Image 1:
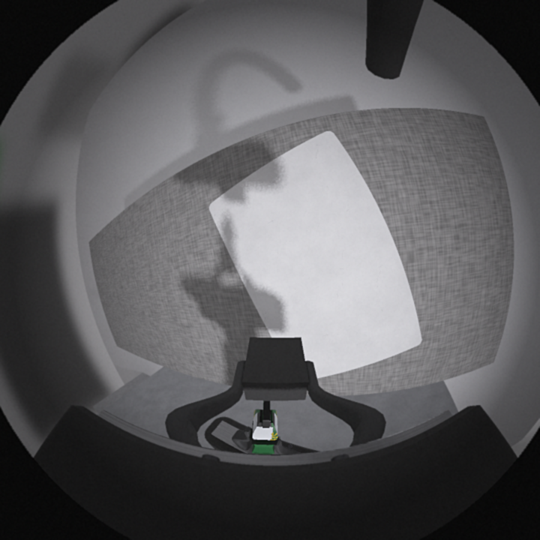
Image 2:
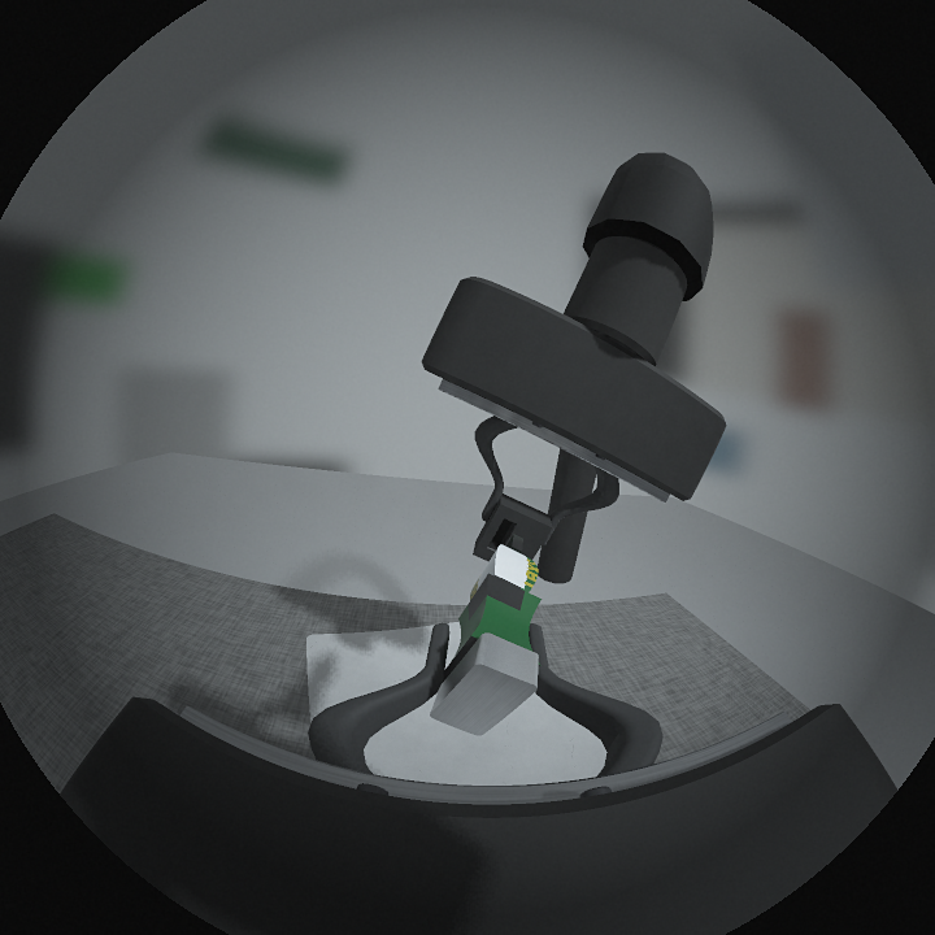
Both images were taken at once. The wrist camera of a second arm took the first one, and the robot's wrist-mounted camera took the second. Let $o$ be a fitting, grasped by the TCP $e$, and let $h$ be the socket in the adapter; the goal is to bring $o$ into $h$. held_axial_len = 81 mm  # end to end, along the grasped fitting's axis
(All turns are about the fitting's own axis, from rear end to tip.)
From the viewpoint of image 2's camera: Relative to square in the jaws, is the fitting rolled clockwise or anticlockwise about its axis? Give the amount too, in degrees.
Clockwise, 27°
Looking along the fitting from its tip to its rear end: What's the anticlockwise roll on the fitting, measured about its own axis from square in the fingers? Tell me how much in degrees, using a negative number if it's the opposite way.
27
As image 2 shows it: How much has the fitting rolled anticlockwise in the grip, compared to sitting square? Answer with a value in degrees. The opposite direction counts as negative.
-27
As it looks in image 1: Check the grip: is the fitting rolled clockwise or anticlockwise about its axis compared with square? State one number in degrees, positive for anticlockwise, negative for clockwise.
27
